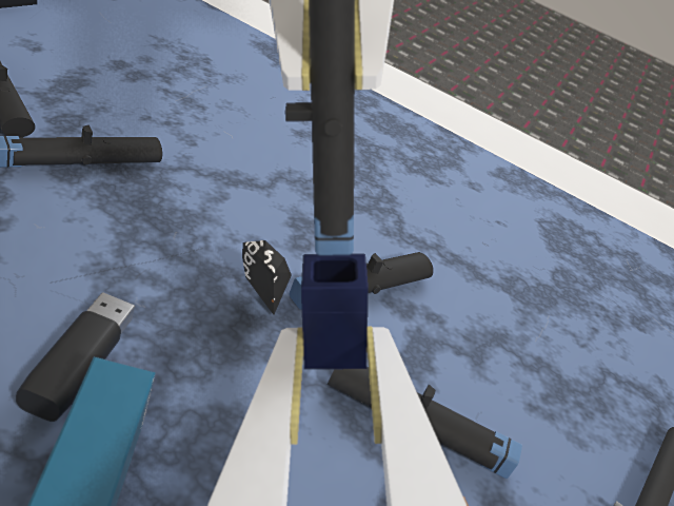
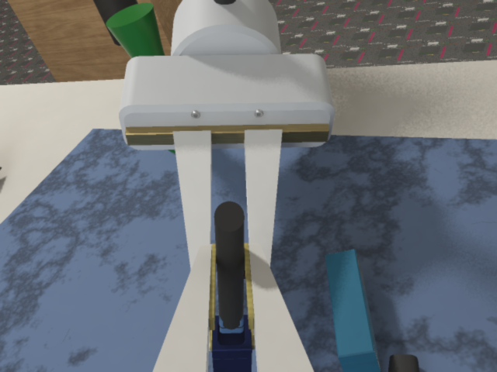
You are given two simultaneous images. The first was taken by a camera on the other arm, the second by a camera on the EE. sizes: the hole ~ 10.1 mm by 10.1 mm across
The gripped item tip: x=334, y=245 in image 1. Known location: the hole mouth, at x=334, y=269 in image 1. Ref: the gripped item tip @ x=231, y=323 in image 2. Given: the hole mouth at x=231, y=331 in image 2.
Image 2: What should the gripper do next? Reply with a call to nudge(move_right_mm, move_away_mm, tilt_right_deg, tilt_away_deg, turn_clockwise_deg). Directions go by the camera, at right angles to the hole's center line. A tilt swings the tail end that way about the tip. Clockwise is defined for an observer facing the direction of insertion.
nudge(0.0, 0.0, 0, 0, 0)
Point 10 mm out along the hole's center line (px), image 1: x=334, y=232
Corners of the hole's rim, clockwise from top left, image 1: x=313, y=258, x=355, y=258, x=356, y=280, x=312, y=281
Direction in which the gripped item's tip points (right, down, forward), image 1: [0.01, 0.87, 0.50]
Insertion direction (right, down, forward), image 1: [0.01, 0.87, 0.50]
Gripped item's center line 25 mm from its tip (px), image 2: x=230, y=285
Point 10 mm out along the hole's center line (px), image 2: x=231, y=318
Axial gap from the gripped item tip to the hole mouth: 0.7 cm
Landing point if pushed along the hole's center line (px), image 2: x=231, y=331
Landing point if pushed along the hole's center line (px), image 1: x=334, y=269
